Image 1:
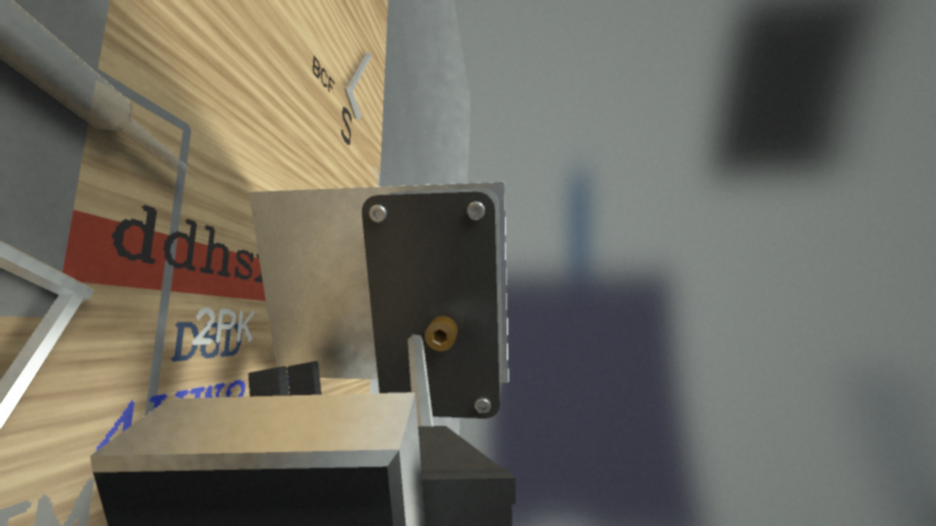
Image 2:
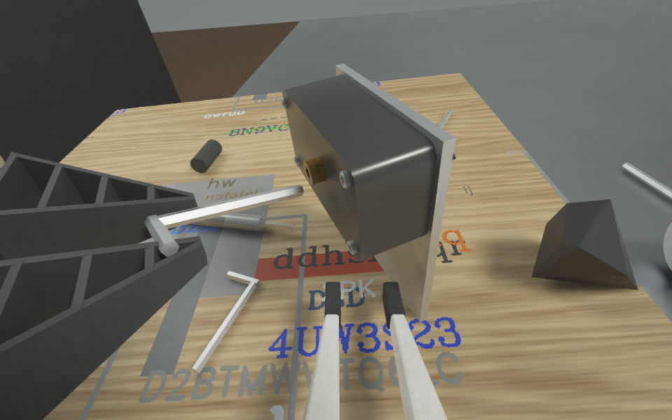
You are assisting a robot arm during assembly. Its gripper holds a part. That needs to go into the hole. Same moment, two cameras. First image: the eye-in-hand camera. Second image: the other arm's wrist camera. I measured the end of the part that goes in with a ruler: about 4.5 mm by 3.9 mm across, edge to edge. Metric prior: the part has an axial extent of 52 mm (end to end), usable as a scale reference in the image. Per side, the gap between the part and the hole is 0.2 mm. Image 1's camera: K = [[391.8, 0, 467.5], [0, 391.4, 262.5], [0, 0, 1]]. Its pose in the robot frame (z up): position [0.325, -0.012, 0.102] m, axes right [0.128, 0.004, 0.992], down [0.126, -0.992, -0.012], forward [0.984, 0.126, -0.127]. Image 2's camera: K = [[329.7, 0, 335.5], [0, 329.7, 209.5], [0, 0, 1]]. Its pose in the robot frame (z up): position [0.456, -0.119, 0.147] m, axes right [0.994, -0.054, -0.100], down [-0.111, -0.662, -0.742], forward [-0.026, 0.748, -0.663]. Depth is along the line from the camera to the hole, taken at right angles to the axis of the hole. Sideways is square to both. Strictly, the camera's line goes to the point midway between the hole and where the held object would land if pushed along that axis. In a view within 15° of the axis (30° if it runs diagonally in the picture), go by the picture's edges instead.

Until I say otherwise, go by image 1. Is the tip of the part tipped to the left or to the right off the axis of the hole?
Left

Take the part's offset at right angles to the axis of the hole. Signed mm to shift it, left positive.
-6.0 mm

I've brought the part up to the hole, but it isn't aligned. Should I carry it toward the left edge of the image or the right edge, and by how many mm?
The right edge, 6.0 mm

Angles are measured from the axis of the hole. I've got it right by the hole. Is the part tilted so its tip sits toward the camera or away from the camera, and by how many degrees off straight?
Tip toward the camera, 4°

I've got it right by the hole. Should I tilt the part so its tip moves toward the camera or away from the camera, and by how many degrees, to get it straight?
Tip away from the camera, 4°

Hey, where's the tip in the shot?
(415, 339)

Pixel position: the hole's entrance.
(439, 336)

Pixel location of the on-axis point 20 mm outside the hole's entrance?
(424, 368)

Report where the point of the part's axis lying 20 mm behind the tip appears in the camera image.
(420, 388)

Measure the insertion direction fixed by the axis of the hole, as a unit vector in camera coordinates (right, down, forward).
[0.12, -0.22, 0.97]

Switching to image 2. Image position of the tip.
(301, 190)

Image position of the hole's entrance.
(307, 173)

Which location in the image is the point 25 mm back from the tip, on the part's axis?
(237, 204)

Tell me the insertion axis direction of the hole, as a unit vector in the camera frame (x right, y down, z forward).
[0.92, -0.33, 0.23]

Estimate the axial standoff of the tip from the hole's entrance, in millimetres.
3.6 mm

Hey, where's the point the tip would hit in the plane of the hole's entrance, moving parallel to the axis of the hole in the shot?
(310, 186)

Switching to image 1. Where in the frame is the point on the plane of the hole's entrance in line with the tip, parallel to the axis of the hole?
(418, 335)

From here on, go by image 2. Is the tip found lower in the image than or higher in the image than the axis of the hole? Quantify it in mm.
Lower, 5.0 mm

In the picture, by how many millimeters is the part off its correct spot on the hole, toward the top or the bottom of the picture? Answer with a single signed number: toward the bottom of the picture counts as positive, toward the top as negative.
+5.0 mm
